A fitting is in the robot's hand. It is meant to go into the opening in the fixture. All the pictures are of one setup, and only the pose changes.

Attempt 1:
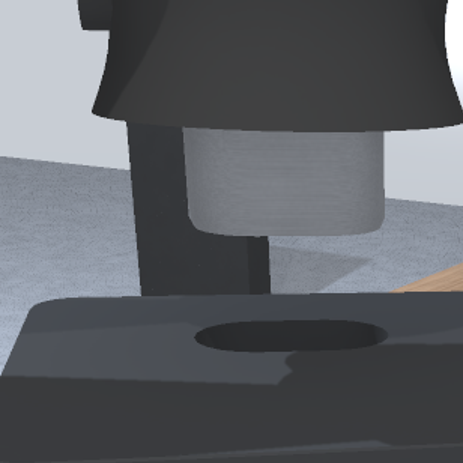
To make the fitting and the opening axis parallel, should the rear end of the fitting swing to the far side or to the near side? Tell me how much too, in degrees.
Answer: 0 degrees

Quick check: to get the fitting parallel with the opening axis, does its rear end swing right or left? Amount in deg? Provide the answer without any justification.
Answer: 0 degrees

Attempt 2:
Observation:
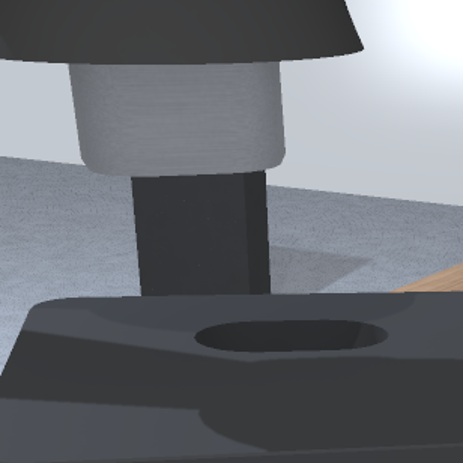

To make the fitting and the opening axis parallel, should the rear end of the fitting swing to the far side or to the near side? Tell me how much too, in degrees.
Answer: 2 degrees to the far side

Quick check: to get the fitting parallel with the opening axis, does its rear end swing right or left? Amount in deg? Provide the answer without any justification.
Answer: 2 degrees right

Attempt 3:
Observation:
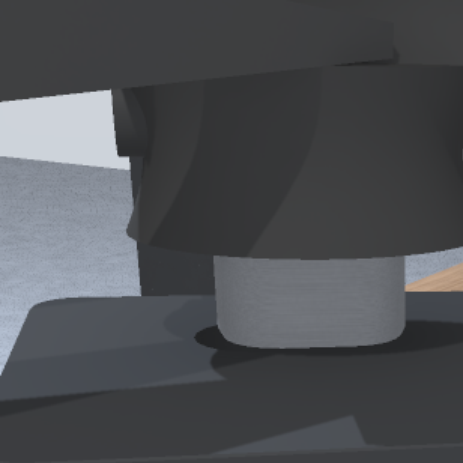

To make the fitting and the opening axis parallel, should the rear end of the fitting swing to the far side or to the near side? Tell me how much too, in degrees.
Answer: 0 degrees

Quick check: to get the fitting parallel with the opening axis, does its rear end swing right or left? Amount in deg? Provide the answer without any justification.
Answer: 0 degrees

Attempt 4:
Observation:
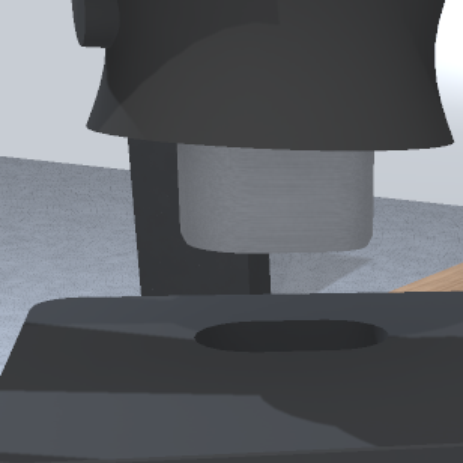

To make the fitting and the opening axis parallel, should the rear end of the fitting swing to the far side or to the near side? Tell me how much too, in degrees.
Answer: 1 degree to the near side

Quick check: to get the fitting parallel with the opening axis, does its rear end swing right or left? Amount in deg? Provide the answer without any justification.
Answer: 2 degrees left

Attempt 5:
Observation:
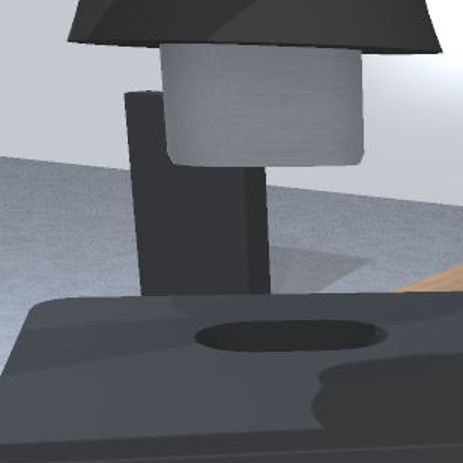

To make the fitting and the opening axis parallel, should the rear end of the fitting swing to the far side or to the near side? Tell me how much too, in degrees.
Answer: 4 degrees to the near side

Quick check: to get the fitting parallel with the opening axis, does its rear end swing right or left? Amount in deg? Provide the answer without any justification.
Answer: 0 degrees
